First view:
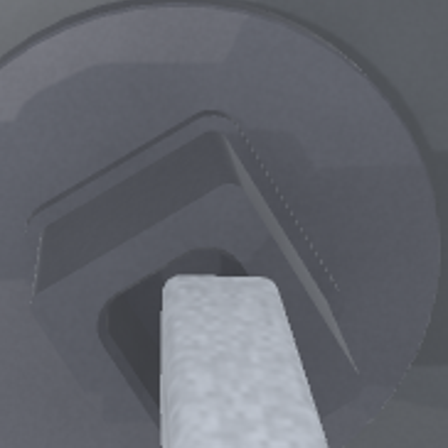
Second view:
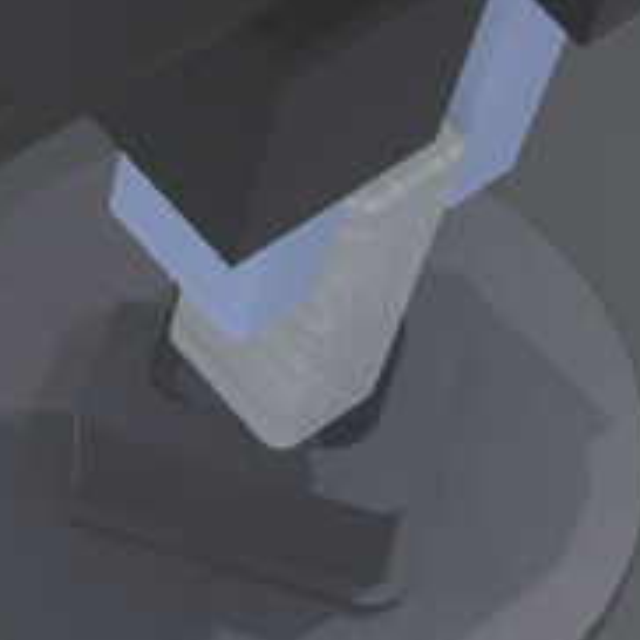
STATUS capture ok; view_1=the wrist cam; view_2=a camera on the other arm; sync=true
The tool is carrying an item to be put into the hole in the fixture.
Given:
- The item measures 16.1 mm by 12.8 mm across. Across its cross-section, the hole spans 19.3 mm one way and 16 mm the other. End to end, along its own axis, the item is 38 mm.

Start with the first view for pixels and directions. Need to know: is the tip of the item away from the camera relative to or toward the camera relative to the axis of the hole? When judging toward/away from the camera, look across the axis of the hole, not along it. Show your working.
The first view: leading end at [218, 344], hole at [199, 347]
The second view: leading end at [270, 362], hole at [278, 348]
Let g be the gap along the axis, d the offset away from the first view's camera, and s the offset to the right in the first view
s ≈ 2.2 mm
In the first view it looks 0.0 mm out along the axis: 0.63 g + 0.77 d - 0.01 s = 0.0
In the second view it looks -0.5 mm across the axis (right is positive): -0.86 d - 0.51 s = -0.5
Solving: g = 0.9 mm, d = -0.7 mm
Answer: Toward
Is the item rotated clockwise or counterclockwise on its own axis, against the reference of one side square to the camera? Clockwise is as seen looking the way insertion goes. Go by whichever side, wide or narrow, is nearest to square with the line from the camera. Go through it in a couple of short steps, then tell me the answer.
Across its leading end, its midline runs from [167, 342] to [269, 345]
Square to the camera, that would run from [168, 351] to [268, 336]
So it's rolled about 10° clockwise
Answer: Clockwise
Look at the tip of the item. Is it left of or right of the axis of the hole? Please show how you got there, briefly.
Leading end at [218, 344], hole at [199, 347]
Gap along the axis ≈ 1.0 mm
Pushed straight in, it lands at [217, 337]
Its miss has a component of 19.6 px right
Scale that way ≈ 8.94 px/mm
Offset = 19.6 / 8.94 = 2.2 mm
Answer: Right
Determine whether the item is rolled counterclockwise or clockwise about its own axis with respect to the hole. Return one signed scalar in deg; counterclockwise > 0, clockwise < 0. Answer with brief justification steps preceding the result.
Across its leading end, its midline runs from [167, 342] to [269, 345]
Matched to the hole, that would run from [175, 369] to [262, 318]
So it's rolled about 32° clockwise
Answer: -32
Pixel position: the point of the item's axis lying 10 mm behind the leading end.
[229, 411]
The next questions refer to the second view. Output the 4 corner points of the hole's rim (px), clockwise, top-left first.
[203, 251], [405, 309], [356, 450], [148, 388]
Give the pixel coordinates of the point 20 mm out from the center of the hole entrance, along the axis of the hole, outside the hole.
[297, 215]
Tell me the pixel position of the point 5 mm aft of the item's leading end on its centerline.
[280, 332]
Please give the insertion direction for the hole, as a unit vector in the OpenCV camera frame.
[-0.02, 0.52, 0.85]
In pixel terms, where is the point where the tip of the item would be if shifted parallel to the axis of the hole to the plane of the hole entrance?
[270, 368]
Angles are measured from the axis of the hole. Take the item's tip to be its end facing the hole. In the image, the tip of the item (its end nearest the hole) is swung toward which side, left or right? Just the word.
left
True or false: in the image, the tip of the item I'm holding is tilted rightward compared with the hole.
False
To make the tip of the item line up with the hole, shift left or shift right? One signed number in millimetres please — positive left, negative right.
-0.5
